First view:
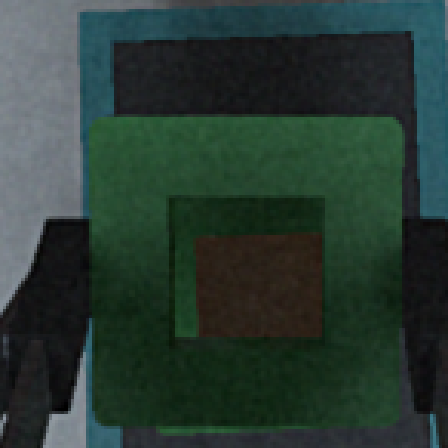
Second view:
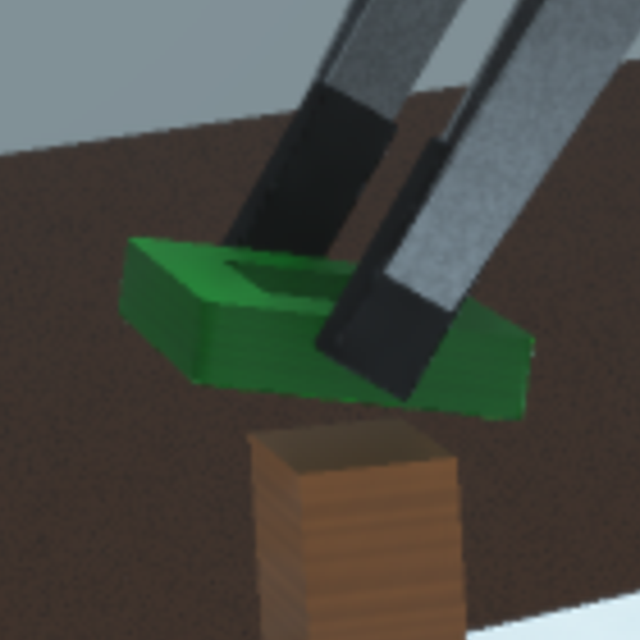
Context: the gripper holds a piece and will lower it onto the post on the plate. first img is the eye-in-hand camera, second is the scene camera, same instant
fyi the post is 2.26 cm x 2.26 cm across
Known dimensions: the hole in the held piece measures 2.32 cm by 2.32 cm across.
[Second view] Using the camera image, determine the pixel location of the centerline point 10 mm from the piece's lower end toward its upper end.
[321, 293]
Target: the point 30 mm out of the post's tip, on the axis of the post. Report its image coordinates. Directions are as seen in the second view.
[338, 233]
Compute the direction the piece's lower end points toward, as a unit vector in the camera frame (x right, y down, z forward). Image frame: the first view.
[0.00, -0.11, 0.99]
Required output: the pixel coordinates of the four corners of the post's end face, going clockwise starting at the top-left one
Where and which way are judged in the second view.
[249, 433], [400, 417], [456, 457], [299, 474]
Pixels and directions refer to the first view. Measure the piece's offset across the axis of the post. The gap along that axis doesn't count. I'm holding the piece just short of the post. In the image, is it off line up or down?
up
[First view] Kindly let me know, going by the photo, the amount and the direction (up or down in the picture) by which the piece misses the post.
Up, 5.6 mm
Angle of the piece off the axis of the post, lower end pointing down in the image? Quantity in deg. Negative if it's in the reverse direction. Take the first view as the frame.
-11
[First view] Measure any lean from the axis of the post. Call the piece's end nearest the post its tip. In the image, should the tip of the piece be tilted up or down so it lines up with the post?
down
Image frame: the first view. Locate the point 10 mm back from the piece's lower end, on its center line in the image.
[246, 273]
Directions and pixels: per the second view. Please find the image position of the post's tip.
[351, 445]
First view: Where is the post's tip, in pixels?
[265, 303]
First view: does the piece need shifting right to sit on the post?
yes
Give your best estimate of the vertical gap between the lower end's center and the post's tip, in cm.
1.25
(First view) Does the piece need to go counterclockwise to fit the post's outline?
Yes
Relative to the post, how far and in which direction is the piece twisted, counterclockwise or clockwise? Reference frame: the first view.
It's twisted 2° clockwise.
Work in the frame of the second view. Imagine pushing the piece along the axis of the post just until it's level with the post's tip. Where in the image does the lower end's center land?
[317, 453]
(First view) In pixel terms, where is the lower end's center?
[248, 264]
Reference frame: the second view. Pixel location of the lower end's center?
[312, 364]
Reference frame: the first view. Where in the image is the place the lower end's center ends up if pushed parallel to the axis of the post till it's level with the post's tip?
[250, 269]
